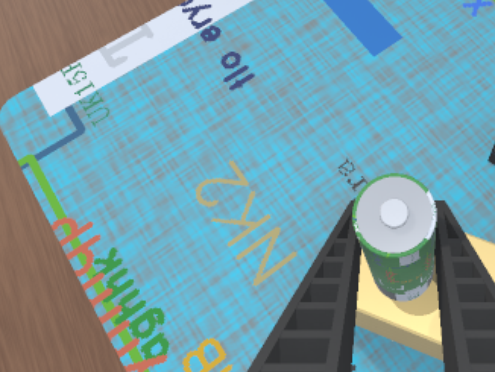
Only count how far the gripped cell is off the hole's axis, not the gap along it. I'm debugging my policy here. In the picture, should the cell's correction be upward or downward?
Downward

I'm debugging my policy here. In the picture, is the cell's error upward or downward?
Upward

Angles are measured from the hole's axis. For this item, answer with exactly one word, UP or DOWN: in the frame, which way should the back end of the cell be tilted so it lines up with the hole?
UP

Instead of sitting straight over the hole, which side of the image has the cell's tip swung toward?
Right

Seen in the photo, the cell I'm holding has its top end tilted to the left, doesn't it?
Yes

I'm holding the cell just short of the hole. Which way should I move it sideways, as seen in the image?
Right.
